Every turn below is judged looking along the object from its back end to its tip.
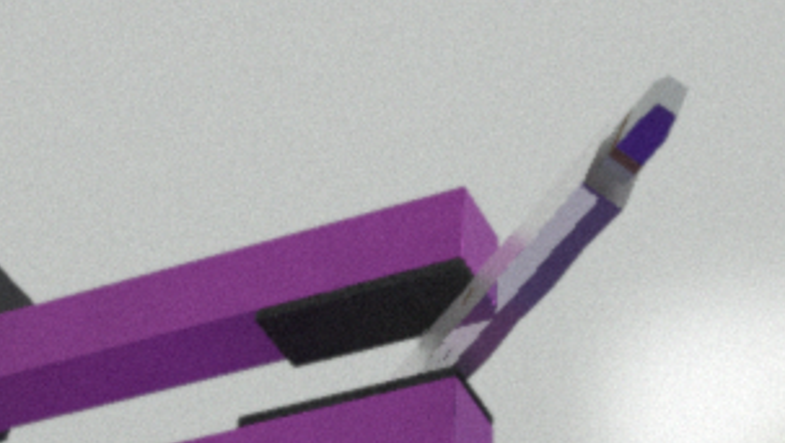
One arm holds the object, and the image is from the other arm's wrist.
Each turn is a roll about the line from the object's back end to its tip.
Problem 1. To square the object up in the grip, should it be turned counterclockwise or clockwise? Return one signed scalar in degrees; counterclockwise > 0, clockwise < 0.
-20
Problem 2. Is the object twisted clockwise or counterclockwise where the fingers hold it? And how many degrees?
counterclockwise, 20°
